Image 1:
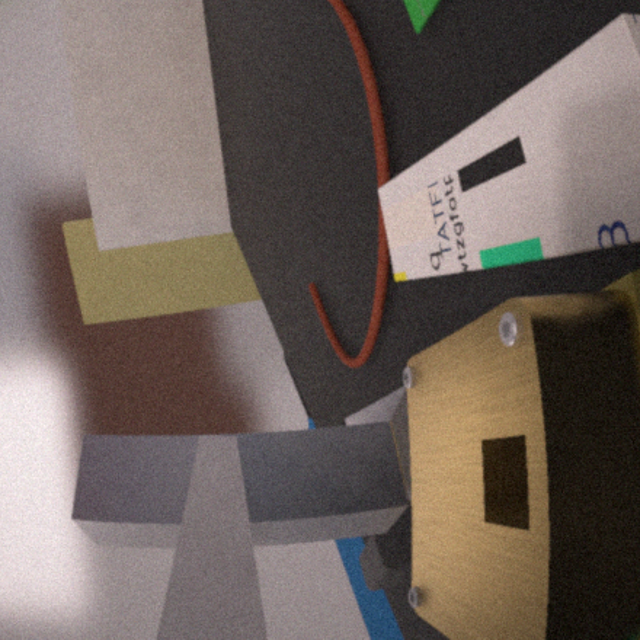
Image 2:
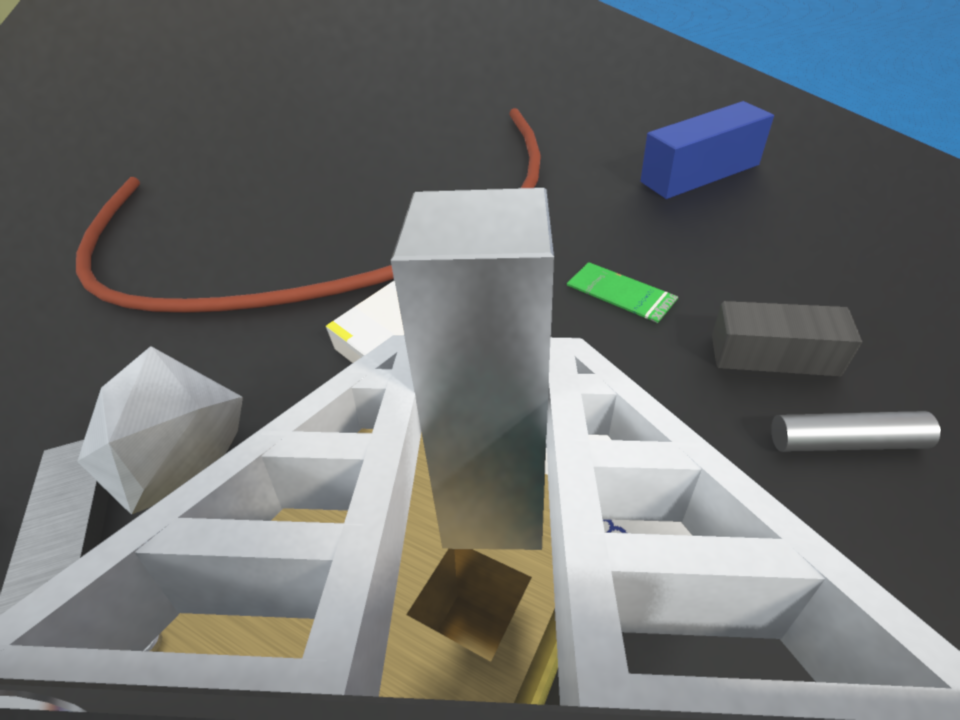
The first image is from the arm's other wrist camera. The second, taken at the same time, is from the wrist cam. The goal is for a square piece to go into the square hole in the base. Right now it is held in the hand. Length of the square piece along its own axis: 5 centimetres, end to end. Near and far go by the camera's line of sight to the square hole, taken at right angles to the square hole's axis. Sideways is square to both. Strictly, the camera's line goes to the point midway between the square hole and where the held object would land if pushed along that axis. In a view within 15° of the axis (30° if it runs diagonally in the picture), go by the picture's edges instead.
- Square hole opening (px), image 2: (470, 595)

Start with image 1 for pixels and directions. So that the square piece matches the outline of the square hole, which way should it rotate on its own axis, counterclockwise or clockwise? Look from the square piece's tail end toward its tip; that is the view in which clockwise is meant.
Clockwise
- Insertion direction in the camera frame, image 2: [0.01, 0.78, 0.63]
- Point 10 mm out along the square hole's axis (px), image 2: (469, 565)
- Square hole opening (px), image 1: (504, 482)

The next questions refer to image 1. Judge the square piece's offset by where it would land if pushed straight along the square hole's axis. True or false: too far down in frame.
False

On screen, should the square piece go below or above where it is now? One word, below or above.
below
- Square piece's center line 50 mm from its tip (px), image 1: (88, 492)

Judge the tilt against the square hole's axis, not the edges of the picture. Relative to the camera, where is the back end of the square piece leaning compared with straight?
Away from the camera
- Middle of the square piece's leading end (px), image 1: (390, 479)
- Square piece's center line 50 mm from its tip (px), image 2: (475, 219)
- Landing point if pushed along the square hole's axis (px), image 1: (509, 461)
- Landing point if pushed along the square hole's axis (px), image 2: (492, 583)

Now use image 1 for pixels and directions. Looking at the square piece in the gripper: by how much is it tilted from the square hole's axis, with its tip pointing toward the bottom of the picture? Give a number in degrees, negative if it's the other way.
-2

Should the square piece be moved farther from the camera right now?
Yes

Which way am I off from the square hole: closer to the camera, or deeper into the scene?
Closer to the camera.
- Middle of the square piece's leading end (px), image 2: (493, 507)
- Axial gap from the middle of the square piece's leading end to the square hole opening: 23 mm
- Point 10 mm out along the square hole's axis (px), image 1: (456, 491)

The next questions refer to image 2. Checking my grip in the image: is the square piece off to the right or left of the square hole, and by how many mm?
Right, 4 mm

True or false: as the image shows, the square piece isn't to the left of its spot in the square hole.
True

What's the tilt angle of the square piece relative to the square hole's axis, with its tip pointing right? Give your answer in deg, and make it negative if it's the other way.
2

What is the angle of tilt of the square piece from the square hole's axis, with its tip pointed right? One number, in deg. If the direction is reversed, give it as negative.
2
